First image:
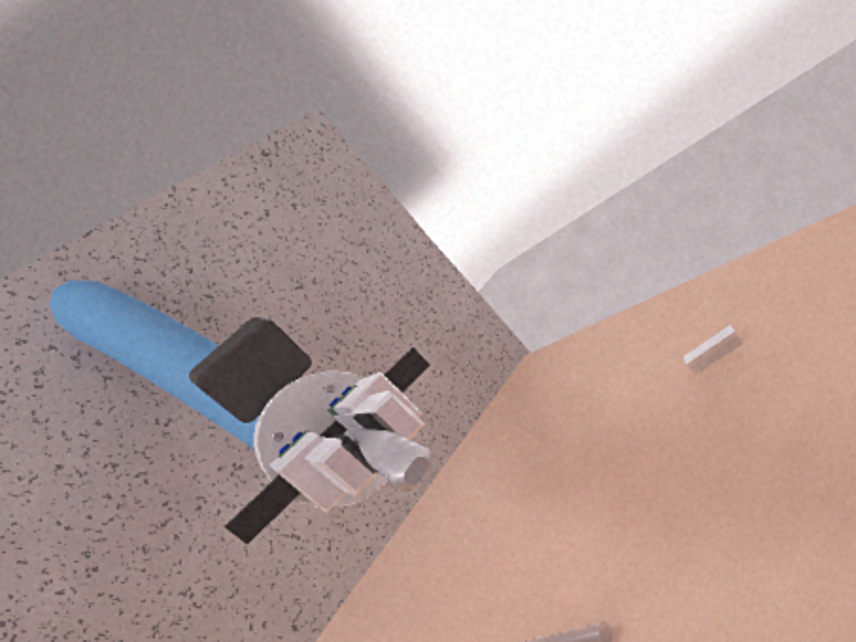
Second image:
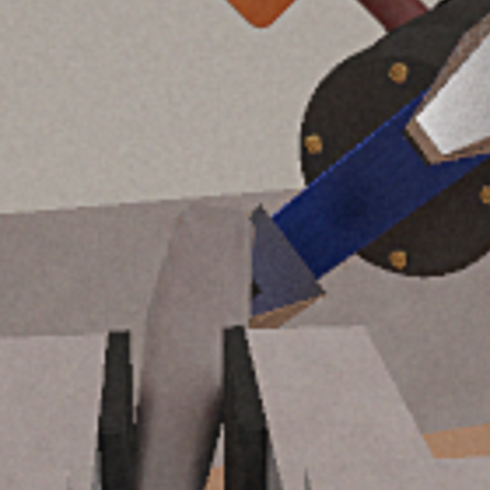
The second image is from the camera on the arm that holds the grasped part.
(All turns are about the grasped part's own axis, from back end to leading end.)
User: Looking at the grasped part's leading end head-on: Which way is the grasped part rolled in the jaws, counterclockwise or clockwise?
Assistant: counterclockwise

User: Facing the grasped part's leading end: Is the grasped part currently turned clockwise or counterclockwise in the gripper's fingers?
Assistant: counterclockwise

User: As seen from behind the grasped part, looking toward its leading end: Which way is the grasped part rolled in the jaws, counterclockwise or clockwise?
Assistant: clockwise

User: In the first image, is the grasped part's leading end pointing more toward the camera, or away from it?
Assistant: toward
